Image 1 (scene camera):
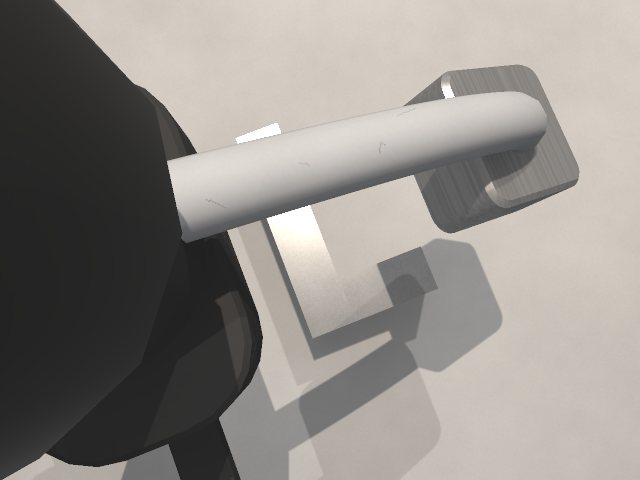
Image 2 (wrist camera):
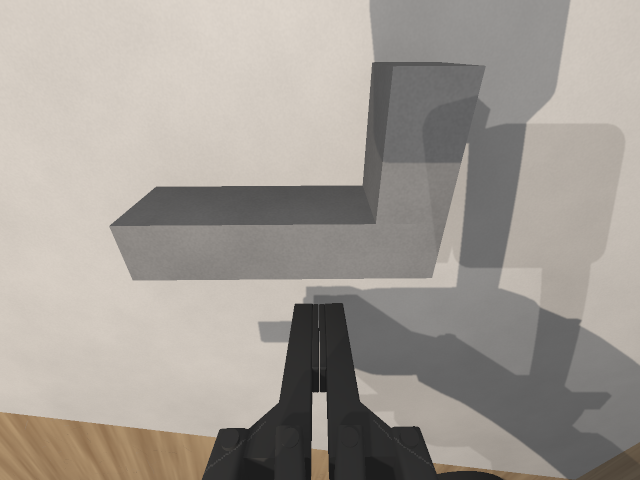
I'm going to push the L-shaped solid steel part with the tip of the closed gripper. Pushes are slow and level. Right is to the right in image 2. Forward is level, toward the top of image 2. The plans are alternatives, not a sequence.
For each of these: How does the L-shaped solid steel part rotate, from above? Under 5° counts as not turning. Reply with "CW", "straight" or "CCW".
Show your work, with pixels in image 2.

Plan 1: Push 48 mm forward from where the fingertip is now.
Center of mass: (316, 206)
Path: (318, 315) to (318, 210)
The line of the push goes through the center of mass.
That leaves almost no lever to turn it.
Answer: straight

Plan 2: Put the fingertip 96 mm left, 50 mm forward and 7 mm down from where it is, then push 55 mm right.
Center of mass: (316, 206)
Path: (33, 197) to (197, 196)
The line of the push goes through the center of mass.
That leaves almost no lever to turn it.
Answer: straight

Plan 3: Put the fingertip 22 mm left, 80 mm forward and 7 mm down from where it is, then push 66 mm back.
Center of mass: (316, 206)
Path: (241, 99) to (264, 278)
Looking along the push, its line passes 21 mm right of the center of mass.
Pushing on the right turns it counterclockwise.
Answer: CCW

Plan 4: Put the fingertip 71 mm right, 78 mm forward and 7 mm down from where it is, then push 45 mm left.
Center of mass: (316, 206)
Path: (561, 104) to (406, 105)
Looking along the push, its line passes 28 mm right of the center of mass.
Pushing on the right turns it counterclockwise.
Answer: CCW

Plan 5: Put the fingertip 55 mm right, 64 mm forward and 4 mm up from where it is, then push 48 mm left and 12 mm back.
Center of mass: (316, 206)
Path: (512, 164) to (340, 203)
Looking along the push, its line passes 1 mm right of the center of mass.
That leaves almost no lever to turn it.
Answer: straight
